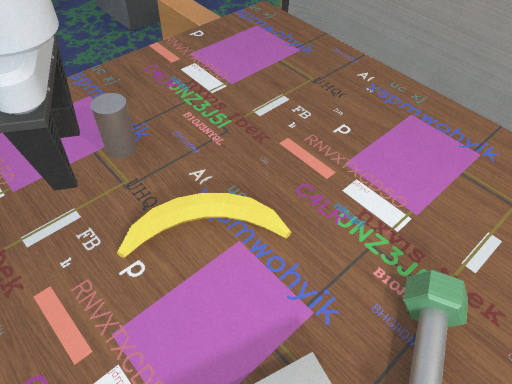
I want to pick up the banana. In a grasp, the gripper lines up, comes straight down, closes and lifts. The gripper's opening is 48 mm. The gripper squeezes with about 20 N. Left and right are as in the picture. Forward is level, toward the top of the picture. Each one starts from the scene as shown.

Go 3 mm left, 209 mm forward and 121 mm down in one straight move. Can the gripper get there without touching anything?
No

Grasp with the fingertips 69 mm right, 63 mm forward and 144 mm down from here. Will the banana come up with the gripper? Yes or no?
Yes

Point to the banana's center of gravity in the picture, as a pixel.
(203, 214)
